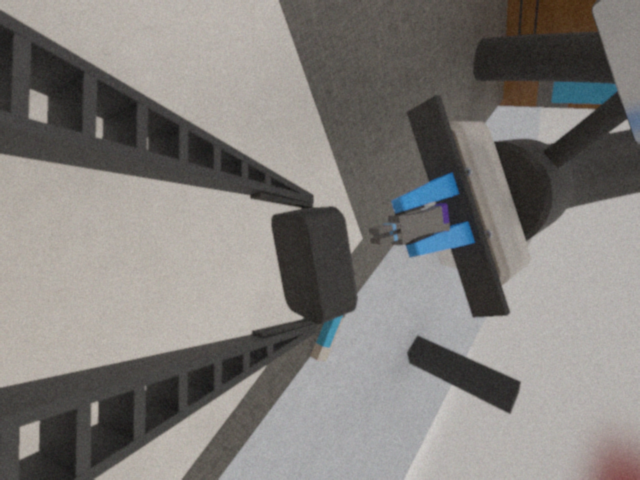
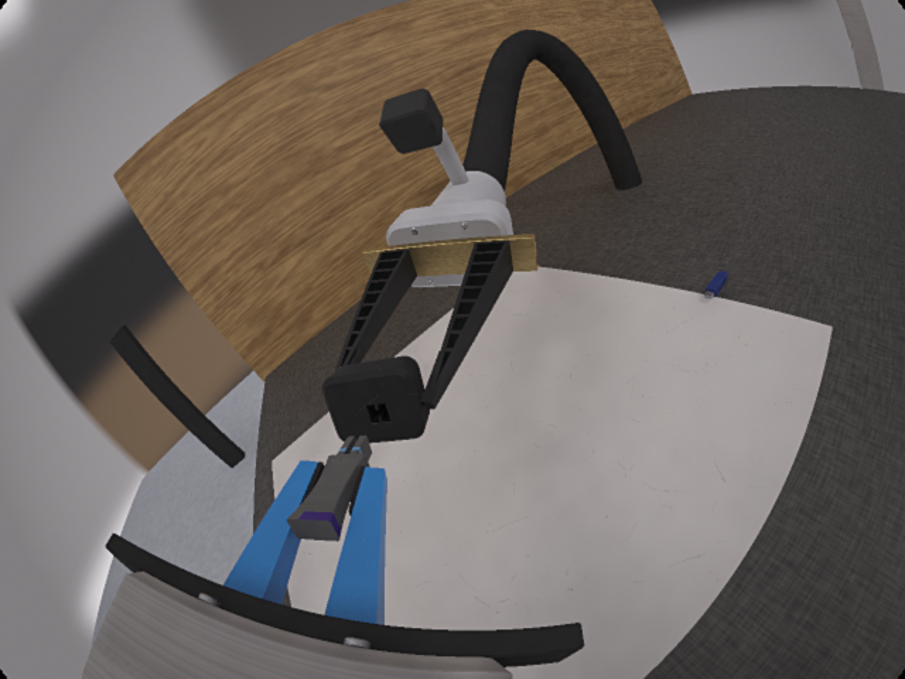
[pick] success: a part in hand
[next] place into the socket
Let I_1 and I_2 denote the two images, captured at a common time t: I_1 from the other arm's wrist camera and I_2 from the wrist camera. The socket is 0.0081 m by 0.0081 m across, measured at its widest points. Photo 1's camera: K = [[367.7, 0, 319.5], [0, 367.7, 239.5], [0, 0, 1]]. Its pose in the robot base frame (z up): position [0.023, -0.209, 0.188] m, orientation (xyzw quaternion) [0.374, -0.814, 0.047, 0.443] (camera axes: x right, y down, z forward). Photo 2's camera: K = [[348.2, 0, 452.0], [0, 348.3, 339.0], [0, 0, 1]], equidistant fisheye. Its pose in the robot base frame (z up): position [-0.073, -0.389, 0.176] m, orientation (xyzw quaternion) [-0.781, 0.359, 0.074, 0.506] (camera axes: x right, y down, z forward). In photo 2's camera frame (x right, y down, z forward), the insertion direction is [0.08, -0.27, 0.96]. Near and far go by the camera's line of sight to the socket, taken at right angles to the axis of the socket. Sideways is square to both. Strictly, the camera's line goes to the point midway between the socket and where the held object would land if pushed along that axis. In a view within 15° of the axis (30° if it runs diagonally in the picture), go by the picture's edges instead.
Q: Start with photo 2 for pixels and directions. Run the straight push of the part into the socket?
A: Yes. It's lined up and straight, so push it straight in.
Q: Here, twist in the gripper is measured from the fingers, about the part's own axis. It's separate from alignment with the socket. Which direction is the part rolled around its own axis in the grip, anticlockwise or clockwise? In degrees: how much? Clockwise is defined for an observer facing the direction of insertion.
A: Anticlockwise, 12 degrees
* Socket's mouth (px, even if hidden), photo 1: [328, 248]
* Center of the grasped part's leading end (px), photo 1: [374, 236]
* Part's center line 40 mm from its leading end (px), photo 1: [439, 218]
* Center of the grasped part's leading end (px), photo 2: [360, 444]
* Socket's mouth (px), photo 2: [378, 413]
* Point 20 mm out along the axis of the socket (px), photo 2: [363, 439]
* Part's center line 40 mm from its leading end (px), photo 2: [315, 525]
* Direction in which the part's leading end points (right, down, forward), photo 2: [0.08, -0.27, 0.96]
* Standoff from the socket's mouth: 23.0 mm
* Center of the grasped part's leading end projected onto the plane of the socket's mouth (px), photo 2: [378, 413]
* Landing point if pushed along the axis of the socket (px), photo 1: [328, 248]
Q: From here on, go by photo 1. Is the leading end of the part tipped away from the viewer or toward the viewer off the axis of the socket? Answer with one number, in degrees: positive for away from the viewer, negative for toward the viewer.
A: 0
